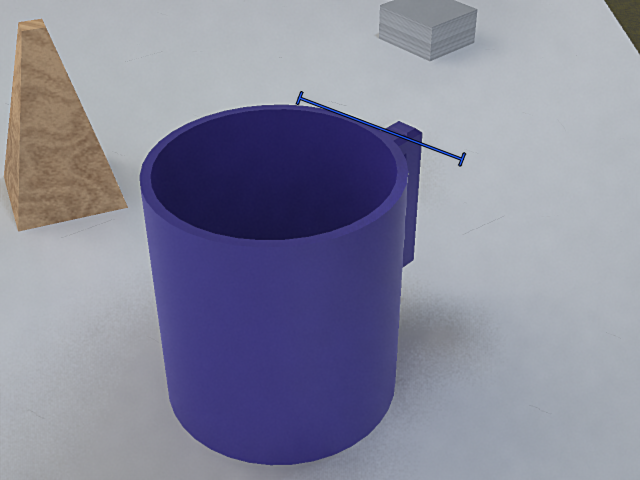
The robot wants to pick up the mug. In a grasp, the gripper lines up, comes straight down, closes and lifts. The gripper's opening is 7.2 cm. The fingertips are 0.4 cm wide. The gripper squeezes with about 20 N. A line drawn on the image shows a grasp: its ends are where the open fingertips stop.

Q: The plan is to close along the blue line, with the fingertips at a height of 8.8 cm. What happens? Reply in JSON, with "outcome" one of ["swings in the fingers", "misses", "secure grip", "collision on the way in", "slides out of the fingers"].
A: {"outcome": "misses"}
